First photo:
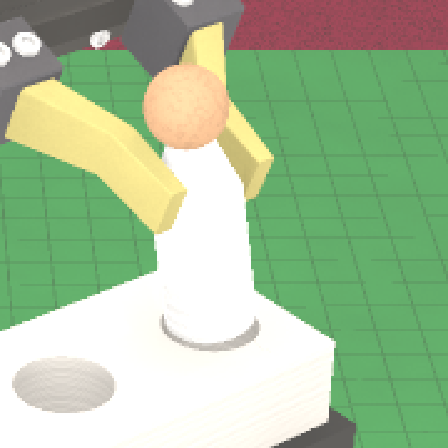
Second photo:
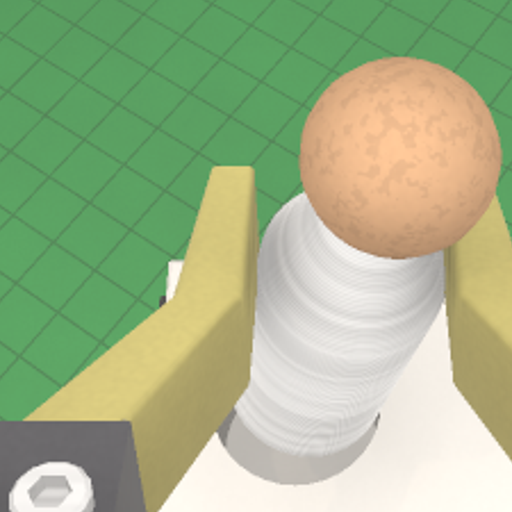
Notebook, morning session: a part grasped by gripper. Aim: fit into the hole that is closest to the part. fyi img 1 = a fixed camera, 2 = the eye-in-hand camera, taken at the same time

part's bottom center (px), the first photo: [210, 316]
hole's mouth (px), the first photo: [210, 324]
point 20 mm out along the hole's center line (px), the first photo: [215, 246]
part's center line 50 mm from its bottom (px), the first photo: [189, 130]
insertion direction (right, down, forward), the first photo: [-0.03, 0.87, 0.49]
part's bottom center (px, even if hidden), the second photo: [305, 381]
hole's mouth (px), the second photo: [296, 401]
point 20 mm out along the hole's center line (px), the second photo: [289, 340]
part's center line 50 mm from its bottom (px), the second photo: [385, 190]
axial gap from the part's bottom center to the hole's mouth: 0.33 cm
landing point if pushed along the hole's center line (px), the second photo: [306, 390]
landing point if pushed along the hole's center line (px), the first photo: [209, 329]
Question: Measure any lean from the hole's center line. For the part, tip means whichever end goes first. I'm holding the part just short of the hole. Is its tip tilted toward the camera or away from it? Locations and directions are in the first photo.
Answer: Away from the camera.
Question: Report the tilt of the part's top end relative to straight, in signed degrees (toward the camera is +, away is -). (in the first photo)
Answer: +7°
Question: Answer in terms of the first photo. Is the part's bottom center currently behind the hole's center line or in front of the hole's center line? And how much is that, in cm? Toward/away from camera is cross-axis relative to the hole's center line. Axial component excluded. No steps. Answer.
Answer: in front, 0.20 cm
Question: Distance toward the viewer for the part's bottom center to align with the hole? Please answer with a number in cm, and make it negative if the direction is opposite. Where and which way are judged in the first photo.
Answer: -0.20
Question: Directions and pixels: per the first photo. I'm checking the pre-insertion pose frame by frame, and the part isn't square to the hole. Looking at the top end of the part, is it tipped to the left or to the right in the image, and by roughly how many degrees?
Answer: To the left, about 8°
